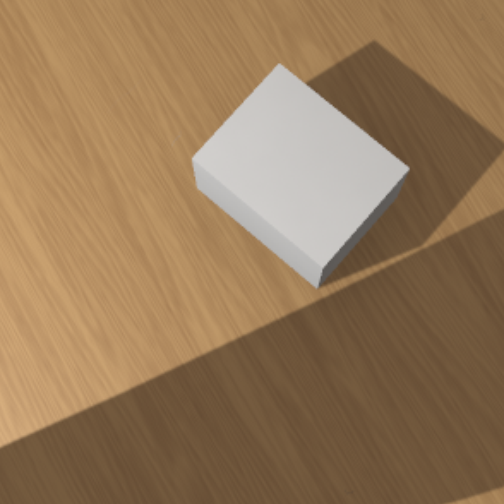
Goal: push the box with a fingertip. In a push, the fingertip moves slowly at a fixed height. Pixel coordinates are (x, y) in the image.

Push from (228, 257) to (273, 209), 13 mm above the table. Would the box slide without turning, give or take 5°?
Yes.
